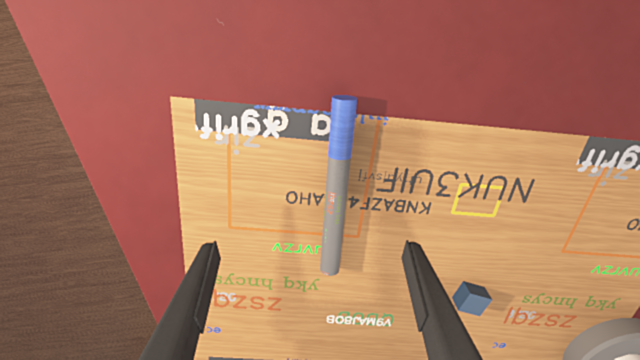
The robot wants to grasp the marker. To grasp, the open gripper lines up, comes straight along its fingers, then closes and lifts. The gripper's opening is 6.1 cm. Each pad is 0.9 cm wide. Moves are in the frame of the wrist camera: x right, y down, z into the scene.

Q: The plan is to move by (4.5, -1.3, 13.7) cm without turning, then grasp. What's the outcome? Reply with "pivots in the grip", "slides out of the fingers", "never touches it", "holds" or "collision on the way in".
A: collision on the way in

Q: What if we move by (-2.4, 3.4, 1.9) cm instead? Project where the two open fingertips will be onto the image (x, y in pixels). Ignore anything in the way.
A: (171, 328) and (330, 327)

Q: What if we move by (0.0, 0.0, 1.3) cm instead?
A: (229, 242) and (394, 241)

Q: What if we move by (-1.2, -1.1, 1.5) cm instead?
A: (196, 212) and (360, 212)

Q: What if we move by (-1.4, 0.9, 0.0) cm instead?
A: (176, 276) and (361, 275)

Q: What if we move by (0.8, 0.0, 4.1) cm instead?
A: (263, 231) and (399, 231)

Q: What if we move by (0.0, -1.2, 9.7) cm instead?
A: (265, 197) and (365, 197)

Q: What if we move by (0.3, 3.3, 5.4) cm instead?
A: (258, 295) and (383, 295)
